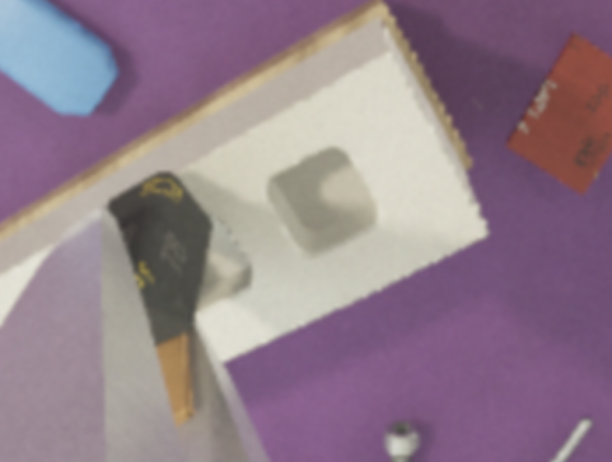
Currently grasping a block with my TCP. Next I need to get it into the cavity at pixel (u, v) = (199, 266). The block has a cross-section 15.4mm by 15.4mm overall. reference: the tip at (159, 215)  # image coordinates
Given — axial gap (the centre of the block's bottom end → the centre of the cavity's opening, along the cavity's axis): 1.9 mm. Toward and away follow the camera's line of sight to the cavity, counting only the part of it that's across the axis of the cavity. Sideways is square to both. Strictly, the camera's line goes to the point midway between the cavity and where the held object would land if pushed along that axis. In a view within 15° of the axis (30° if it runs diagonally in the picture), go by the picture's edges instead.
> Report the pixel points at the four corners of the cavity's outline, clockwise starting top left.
(139, 250), (213, 210), (260, 283), (187, 319)

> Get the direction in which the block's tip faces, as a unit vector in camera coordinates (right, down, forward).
[0.20, -0.58, 0.79]

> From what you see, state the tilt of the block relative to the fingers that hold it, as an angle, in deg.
13

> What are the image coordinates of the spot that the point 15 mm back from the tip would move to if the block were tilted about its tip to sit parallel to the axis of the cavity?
(139, 250)

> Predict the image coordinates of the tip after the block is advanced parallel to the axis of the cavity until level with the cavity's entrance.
(162, 211)

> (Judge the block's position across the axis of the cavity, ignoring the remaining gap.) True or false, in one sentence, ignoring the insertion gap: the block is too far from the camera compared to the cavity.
False, it is not too far from the camera.

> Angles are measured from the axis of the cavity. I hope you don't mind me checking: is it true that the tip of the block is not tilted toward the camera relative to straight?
No

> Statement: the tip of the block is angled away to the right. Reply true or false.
false

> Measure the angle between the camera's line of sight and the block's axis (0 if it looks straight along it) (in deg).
35

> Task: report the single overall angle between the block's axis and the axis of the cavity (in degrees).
12
